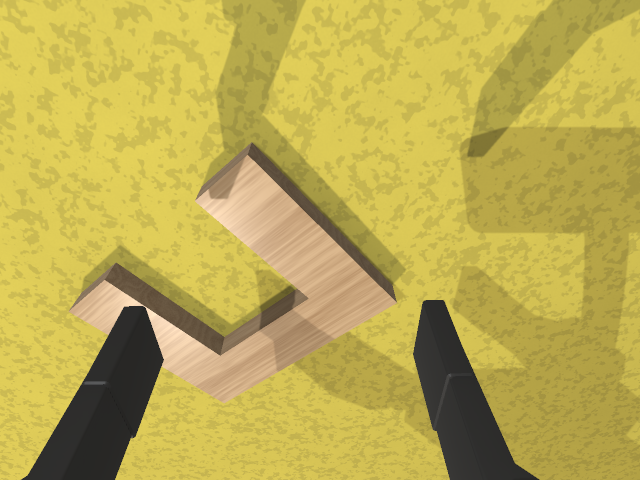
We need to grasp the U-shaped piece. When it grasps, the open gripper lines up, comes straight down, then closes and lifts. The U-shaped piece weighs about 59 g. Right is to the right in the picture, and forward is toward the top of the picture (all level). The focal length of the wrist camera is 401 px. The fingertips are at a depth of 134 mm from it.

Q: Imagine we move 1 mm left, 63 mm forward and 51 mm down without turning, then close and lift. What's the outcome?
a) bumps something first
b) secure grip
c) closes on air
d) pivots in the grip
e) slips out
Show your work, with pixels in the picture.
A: Open fingertips: [157, 96] and [407, 92]
Their height above the table: 9 mm
Way in: clear.
Between the pads: nothing. They close 9 mm to the side of it.
Answer: c

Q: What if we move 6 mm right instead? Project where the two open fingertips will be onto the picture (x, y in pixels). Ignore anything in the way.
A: [174, 333] and [435, 328]

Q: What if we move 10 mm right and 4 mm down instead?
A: [189, 323] and [442, 318]

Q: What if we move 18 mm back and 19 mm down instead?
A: [181, 328] and [400, 324]

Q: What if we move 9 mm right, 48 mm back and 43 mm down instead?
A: [225, 335] and [403, 331]

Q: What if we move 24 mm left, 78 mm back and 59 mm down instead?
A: [178, 350] and [332, 347]

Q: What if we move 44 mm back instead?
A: [181, 411] and [401, 406]
